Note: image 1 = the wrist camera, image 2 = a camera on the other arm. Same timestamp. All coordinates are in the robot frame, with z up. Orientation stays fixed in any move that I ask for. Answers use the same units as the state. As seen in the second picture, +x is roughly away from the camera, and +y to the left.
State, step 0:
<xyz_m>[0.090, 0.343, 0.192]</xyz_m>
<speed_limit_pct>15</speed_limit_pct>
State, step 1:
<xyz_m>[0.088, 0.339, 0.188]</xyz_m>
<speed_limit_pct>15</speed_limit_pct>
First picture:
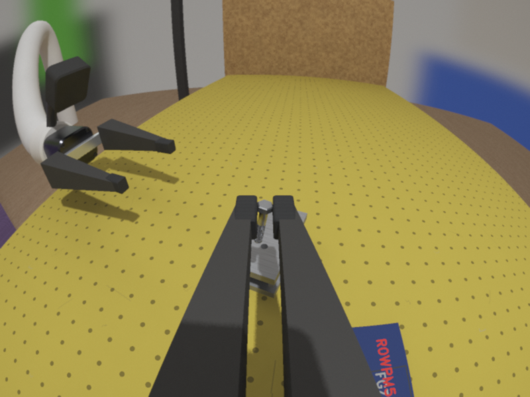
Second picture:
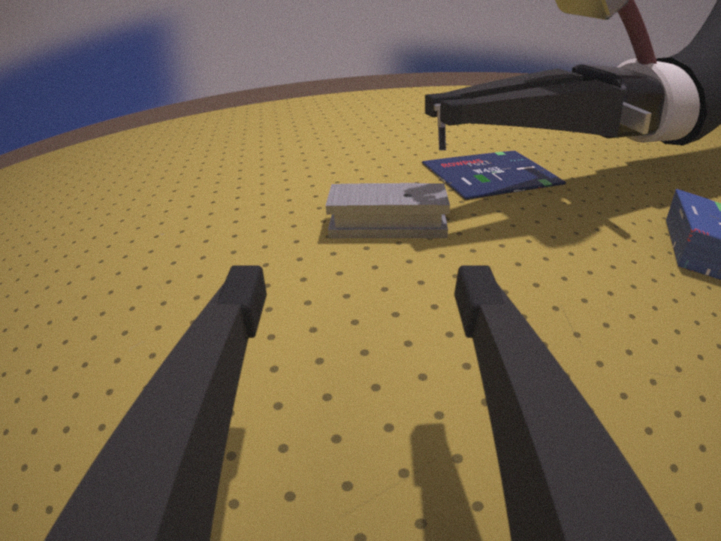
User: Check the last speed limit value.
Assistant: 15%
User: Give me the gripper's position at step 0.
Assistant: [0.090, 0.343, 0.192]
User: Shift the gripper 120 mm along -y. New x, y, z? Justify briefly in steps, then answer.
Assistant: Now at [0.088, 0.339, 0.188]
Move by [0.000, -0.120, 0.000]
x: 0.088 + 0.000 = 0.088
y: 0.339 - 0.120 = 0.219
z: 0.188 + 0.000 = 0.188
Final answer: [0.088, 0.219, 0.188]
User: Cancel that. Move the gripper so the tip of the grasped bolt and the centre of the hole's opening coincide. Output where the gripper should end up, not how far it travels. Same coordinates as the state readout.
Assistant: [0.084, 0.356, 0.165]
